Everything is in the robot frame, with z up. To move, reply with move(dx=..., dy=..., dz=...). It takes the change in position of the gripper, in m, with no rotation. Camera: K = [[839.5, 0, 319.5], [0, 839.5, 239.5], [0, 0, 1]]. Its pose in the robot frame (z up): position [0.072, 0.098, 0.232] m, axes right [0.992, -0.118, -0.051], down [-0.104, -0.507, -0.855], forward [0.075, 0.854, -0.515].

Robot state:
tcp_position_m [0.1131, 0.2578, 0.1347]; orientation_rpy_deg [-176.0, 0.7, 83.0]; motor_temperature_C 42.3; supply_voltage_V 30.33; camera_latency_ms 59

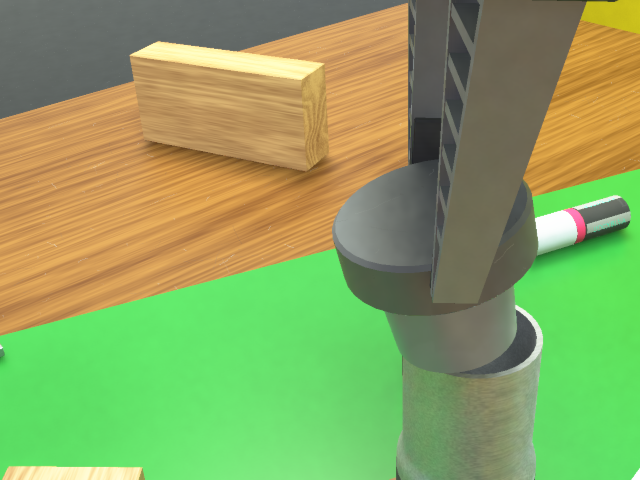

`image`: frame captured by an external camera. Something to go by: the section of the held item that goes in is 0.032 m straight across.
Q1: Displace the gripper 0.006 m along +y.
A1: move(dx=0.0000, dy=0.0060, dz=0.0000)

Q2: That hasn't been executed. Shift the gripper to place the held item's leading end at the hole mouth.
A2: move(dx=0.0071, dy=0.0096, dz=-0.0090)
